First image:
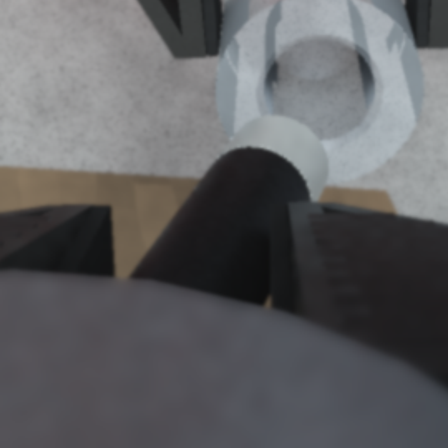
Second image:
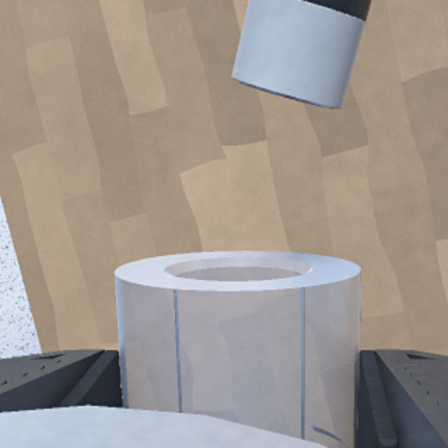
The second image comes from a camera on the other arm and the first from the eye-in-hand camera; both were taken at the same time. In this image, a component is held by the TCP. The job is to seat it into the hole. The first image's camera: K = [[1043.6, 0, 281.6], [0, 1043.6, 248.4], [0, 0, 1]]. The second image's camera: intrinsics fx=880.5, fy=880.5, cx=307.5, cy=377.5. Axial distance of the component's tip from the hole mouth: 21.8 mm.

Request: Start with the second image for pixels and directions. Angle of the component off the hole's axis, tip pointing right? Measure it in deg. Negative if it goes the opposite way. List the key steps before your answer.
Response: Tip at (286, 95)
10 mm back along its center line: (307, 11)
If it were straight, that would be at (286, 8)
The difference has a component of 21.0 px right
At about 8.24 px/mm, that's 21.0 / 8.24 = 2.5 mm
Its back end leans asin(2.5 / 10) = 14° that way, so its tip points left
Answer: -14
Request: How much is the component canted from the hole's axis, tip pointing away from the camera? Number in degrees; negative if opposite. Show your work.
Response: If it were straight, the component would be seen about 91° from end-on
It's seen about 87° from end-on
Its back end leans 91 - 87 = 4° toward the camera, so its tip points away from the camera
Answer: 4
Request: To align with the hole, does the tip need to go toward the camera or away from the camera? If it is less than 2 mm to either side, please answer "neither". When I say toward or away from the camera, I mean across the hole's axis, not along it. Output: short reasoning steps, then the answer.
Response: The second image: tip at (286, 95), hole at (239, 268)
The first image: tip at (278, 162), hole at (319, 94)
Let g be the gap along the axis, d the offset away from the second image's camera, and s the offset to the right in the second image
s ≈ 6.4 mm
In the second image it looks 21.4 mm out along the axis: 0.99 g + 0.16 d = 21.4
In the first image it looks 8.7 mm out along the axis: 0.43 g + 0.9 d - 0.01 s = 8.7
Solving: g = 21.7 mm, d = -0.6 mm
Answer: neither
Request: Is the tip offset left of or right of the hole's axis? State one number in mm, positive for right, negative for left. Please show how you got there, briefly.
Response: Tip at (286, 95), hole at (239, 268)
Gap along the axis ≈ 21.8 mm
Pushed straight in, it lands at (288, 268)
Its miss has a component of 48.9 px right
Scale that way ≈ 7.59 px/mm
Offset = 48.9 / 7.59 = 6.4 mm
Answer: 6.4
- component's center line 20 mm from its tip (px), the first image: (236, 231)
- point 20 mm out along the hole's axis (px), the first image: (325, 156)
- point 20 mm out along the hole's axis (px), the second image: (235, 109)
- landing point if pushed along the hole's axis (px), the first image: (277, 94)
